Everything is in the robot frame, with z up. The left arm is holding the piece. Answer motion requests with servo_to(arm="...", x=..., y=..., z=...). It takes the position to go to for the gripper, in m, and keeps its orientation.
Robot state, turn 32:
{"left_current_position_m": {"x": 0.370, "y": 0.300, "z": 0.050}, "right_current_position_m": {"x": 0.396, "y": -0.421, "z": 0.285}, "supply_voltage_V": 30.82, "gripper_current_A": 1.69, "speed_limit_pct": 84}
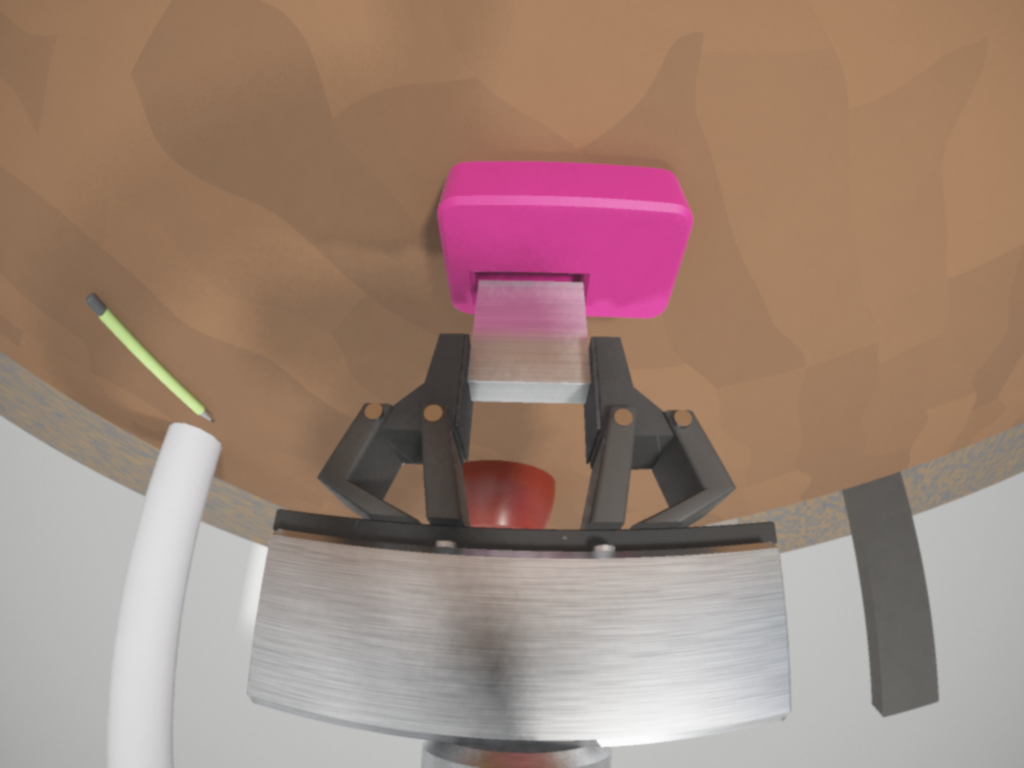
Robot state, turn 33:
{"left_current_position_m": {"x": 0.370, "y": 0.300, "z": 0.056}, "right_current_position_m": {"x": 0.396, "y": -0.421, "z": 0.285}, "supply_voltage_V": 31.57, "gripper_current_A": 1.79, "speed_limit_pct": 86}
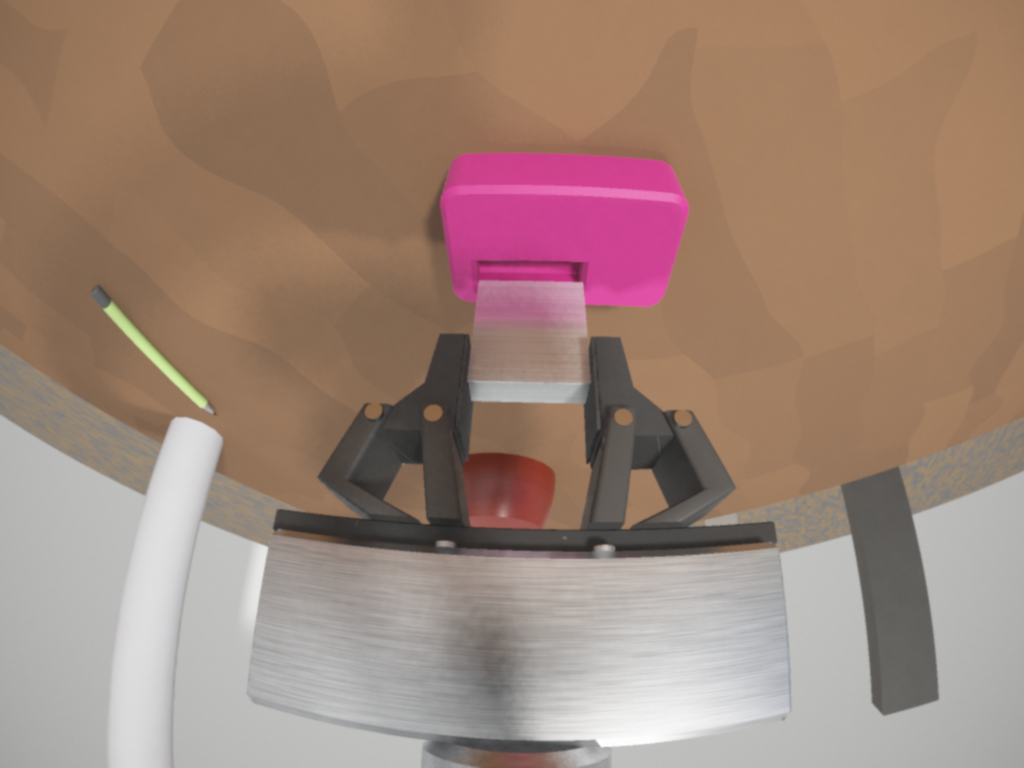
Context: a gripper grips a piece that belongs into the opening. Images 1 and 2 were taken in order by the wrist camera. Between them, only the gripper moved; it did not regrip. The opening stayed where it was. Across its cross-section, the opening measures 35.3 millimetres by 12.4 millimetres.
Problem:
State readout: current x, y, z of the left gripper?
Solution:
{"x": 0.370, "y": 0.300, "z": 0.056}

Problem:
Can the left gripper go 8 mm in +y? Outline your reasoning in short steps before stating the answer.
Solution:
Now at {"x": 0.370, "y": 0.300, "z": 0.056}
Move by {"x": 0.000, "y": 0.008, "z": 0.000}
x: 0.370 + 0.000 = 0.370
y: 0.300 + 0.008 = 0.308
z: 0.056 + 0.000 = 0.056
So: servo_to(arm="left", x=0.370, y=0.308, z=0.056)
